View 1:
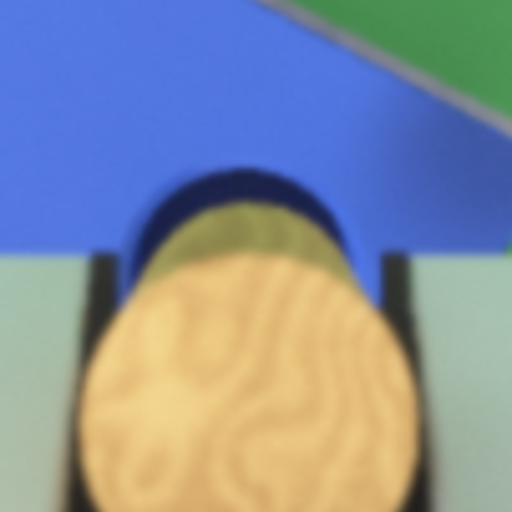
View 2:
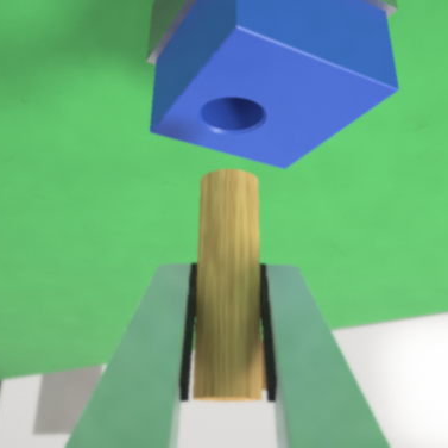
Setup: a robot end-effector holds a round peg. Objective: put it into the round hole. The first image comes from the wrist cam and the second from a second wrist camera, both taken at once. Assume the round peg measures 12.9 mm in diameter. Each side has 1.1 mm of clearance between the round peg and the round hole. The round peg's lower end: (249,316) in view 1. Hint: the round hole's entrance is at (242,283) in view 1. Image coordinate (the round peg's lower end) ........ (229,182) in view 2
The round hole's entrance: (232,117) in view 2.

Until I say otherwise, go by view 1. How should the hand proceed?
It's lined up and straight, so push it straight in.
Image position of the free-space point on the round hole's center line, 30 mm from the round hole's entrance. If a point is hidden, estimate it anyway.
(240,331)
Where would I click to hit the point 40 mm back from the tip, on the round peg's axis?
(249,410)
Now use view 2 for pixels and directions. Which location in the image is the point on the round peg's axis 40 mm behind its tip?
(227,374)
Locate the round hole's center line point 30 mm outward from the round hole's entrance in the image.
(231,236)
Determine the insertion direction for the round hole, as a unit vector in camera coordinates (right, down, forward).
[0.00, -0.89, 0.46]
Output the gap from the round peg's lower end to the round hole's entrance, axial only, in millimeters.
17 mm
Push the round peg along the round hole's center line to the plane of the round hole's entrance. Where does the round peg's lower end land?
(230,115)
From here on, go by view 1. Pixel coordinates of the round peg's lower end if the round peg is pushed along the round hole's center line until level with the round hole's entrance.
(249,290)
